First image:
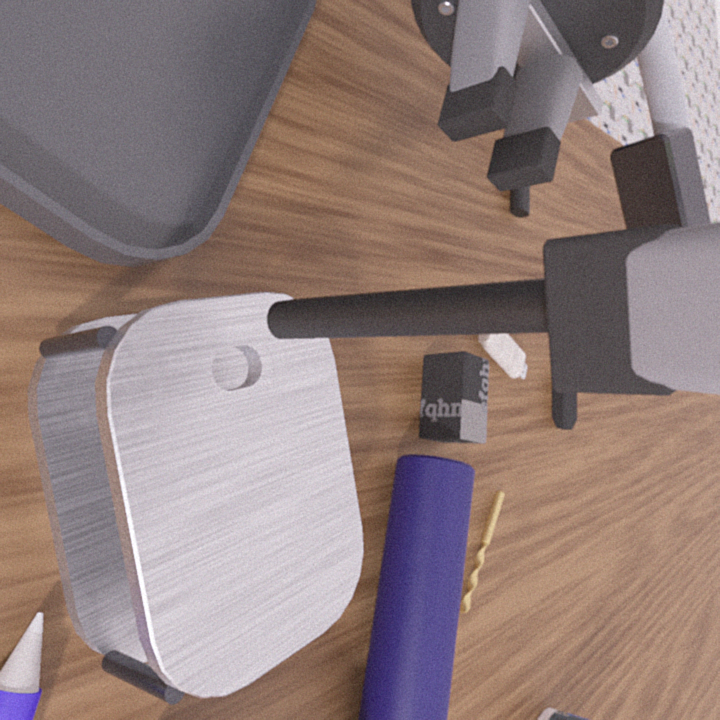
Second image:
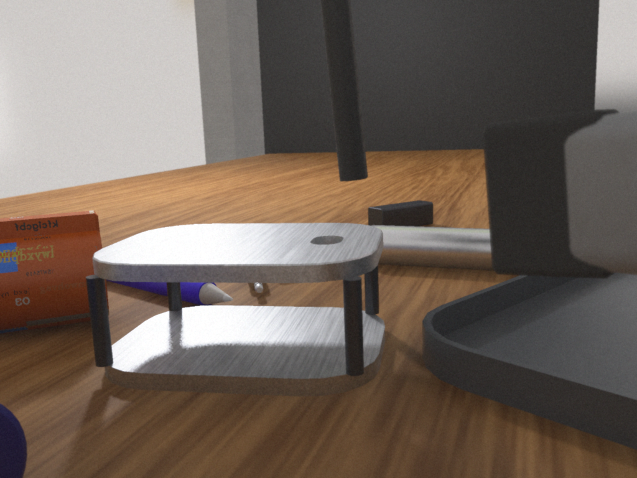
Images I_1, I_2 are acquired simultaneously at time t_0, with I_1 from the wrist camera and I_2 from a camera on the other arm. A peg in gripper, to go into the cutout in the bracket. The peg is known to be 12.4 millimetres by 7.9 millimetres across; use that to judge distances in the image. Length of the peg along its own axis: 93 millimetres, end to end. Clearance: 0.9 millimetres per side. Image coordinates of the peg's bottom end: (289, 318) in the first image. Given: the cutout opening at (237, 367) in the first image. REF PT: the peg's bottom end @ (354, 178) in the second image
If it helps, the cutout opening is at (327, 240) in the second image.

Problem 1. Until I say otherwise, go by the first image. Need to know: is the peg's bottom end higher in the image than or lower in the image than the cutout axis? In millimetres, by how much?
Higher, 8.9 mm
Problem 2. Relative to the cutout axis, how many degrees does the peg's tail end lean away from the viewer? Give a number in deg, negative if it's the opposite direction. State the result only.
0
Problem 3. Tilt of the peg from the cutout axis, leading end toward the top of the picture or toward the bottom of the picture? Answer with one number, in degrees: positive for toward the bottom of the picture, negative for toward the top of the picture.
-4
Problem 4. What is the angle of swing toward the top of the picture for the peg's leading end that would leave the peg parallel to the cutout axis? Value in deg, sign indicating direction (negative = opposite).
-4
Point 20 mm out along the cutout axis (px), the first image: (299, 361)
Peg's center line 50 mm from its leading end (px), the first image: (510, 306)
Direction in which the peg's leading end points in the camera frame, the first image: [-0.76, 0.00, 0.65]
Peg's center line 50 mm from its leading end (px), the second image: (335, 3)
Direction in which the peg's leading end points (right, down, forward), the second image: [0.11, 0.98, 0.18]
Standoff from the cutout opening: 18.7 mm
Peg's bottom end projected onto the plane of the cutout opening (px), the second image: (355, 240)
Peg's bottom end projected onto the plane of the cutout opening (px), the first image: (232, 328)
